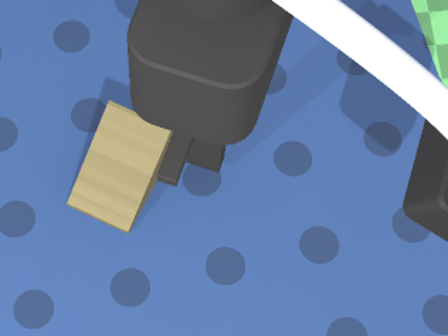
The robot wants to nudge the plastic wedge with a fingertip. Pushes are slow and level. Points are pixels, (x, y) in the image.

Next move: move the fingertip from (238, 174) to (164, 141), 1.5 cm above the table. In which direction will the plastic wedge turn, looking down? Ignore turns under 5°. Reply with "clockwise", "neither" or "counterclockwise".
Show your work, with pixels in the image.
In the image, it goes mostly left.
The center of mass is at (125, 160).
The push's line passes above the center of mass.
Pushing left, above the center of mass, turns it counterclockwise.
Answer: counterclockwise
